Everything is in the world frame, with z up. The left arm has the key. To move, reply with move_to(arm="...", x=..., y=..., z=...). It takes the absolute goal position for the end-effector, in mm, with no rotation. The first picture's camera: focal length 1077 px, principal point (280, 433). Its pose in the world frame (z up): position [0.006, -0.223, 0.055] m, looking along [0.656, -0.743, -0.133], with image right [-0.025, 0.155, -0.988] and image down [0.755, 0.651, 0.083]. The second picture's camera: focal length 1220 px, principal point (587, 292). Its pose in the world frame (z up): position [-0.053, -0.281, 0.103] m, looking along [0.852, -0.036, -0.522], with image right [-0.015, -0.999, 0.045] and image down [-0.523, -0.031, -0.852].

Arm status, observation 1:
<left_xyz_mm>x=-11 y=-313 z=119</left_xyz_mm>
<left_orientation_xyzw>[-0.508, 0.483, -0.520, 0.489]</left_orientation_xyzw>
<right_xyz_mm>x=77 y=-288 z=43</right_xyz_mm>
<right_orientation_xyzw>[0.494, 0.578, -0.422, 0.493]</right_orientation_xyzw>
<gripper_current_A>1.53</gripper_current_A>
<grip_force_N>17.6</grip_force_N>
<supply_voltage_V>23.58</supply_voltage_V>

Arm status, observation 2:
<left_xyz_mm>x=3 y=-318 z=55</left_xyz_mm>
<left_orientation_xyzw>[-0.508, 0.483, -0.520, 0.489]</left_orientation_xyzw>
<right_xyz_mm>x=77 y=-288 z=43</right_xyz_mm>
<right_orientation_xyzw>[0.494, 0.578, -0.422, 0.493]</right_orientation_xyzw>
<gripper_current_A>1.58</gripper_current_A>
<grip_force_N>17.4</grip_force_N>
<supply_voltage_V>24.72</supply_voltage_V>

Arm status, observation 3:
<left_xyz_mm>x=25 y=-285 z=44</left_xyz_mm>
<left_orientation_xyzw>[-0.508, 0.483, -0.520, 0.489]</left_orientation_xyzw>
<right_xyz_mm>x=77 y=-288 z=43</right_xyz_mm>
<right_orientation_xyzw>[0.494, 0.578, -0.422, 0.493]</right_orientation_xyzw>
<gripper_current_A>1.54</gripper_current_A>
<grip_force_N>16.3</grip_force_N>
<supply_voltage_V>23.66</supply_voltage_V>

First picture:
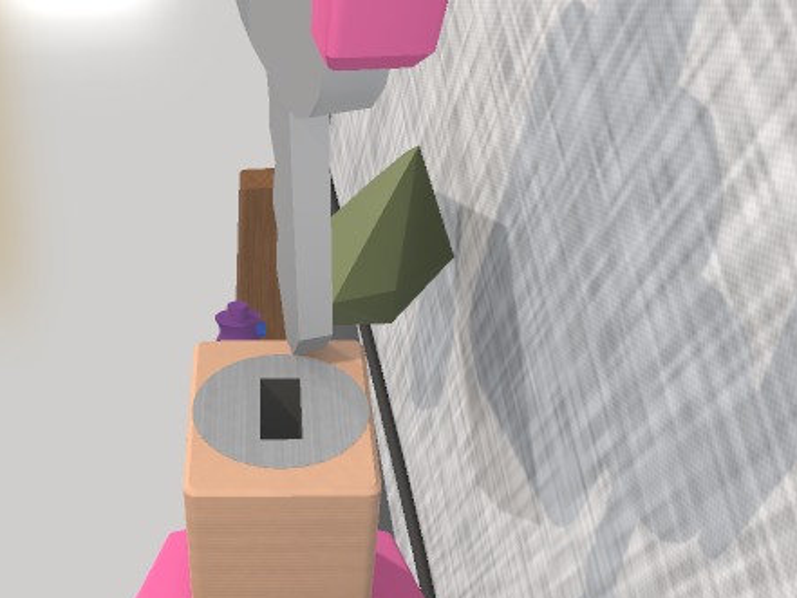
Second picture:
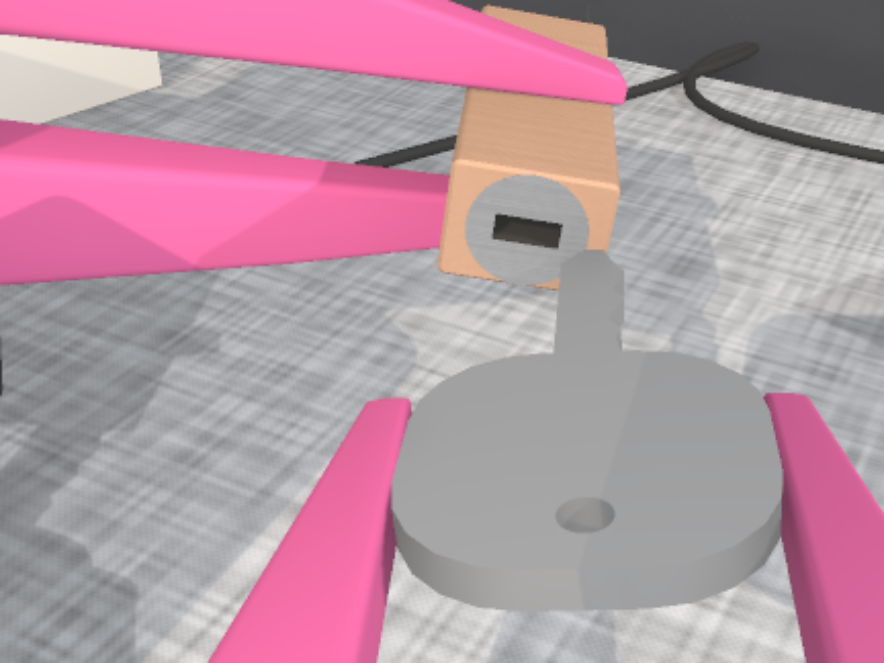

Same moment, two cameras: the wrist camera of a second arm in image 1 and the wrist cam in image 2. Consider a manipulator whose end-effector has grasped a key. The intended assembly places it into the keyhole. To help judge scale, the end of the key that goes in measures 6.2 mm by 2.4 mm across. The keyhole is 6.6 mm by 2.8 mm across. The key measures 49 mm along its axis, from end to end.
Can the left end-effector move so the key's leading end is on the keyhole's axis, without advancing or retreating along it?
move_to(arm="left", x=25, y=-278, z=47)

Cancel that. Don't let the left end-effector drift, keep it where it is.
move_to(arm="left", x=25, y=-285, z=44)
